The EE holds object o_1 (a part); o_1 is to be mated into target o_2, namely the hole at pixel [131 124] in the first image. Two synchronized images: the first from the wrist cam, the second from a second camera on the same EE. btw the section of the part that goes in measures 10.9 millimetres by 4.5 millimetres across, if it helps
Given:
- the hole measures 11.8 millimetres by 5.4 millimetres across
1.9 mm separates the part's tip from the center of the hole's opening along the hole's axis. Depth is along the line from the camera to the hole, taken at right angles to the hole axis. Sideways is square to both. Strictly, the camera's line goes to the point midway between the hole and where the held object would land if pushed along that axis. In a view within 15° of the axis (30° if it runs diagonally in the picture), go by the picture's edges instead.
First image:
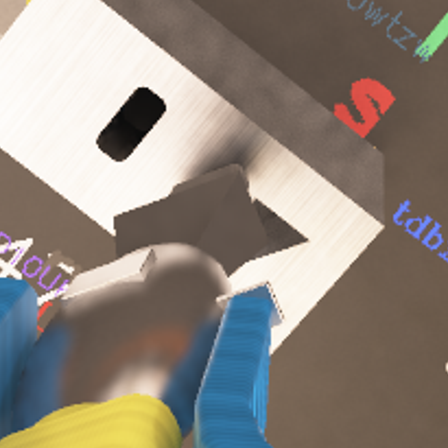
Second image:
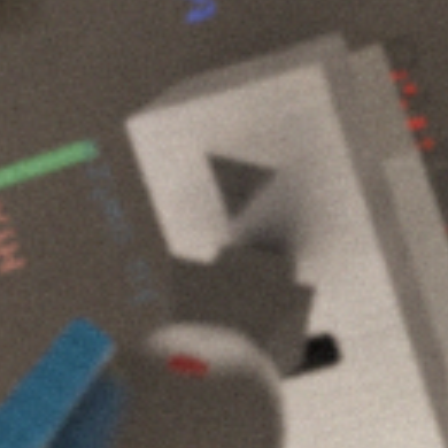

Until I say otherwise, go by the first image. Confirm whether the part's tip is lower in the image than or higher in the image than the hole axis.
Lower
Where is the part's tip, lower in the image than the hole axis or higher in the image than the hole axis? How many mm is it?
8 mm lower
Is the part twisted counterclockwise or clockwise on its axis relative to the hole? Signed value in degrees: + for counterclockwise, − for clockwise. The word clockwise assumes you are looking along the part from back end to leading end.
-29.4
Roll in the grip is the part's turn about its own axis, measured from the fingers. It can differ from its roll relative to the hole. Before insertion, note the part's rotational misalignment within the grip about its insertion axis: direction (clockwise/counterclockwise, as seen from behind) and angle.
Counterclockwise, 24.9°
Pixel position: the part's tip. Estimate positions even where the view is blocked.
(211, 187)
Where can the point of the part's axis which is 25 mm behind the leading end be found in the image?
(174, 264)
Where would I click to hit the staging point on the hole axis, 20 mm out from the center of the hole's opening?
(89, 173)
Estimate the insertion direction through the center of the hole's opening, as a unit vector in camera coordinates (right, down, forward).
[0.04, -0.16, 0.99]
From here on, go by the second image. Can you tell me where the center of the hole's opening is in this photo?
(298, 358)
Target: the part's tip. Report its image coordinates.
(257, 266)
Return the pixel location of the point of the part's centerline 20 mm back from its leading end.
(227, 328)
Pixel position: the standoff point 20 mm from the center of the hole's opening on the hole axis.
(276, 433)
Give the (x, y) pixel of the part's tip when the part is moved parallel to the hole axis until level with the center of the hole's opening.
(259, 261)
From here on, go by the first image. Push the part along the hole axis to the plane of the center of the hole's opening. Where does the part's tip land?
(213, 182)
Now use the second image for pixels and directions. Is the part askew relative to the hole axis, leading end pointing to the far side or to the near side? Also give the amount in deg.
0.0 deg
